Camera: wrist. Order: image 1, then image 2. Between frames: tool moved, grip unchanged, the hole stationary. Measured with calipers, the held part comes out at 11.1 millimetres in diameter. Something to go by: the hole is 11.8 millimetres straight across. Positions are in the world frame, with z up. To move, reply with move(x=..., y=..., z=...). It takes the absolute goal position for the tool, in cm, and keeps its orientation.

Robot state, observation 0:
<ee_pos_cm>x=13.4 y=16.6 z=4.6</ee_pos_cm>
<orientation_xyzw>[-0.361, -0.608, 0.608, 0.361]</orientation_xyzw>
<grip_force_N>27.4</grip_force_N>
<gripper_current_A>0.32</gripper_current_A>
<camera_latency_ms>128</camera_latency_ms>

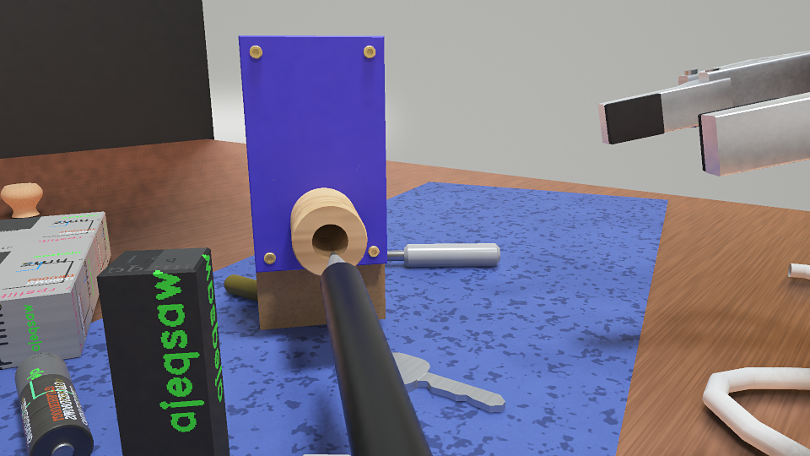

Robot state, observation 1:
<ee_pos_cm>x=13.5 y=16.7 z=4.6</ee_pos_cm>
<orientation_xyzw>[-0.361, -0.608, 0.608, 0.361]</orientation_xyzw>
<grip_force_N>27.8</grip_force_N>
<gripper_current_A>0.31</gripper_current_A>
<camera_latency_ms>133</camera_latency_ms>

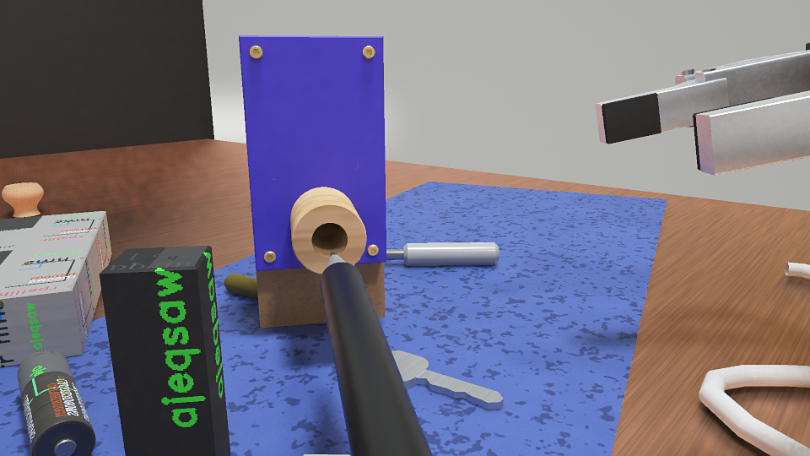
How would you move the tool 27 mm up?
move(x=13.5, y=16.7, z=7.3)
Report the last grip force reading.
27.8 N
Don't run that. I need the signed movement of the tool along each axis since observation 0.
x=0.1 y=0.1 z=0.0
